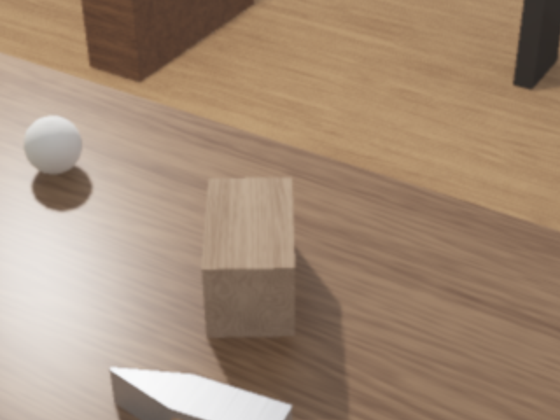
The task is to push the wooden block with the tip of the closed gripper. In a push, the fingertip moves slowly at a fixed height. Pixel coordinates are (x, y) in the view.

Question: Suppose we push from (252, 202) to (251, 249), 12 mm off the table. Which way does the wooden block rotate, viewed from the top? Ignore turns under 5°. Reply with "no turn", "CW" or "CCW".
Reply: no turn

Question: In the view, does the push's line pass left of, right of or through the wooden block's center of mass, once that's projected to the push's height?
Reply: Through it

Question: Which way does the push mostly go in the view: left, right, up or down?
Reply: down
